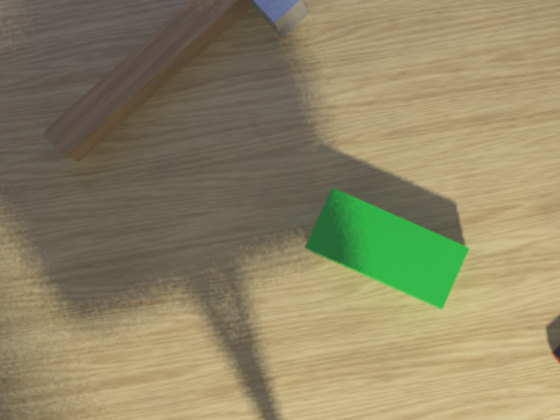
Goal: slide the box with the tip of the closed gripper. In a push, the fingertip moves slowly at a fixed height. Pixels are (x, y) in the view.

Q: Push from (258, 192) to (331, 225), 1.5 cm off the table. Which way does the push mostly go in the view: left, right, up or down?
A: right

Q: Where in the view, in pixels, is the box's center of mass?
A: (387, 250)

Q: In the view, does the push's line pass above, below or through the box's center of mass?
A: Through it

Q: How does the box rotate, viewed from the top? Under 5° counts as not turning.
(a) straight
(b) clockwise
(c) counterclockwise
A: a
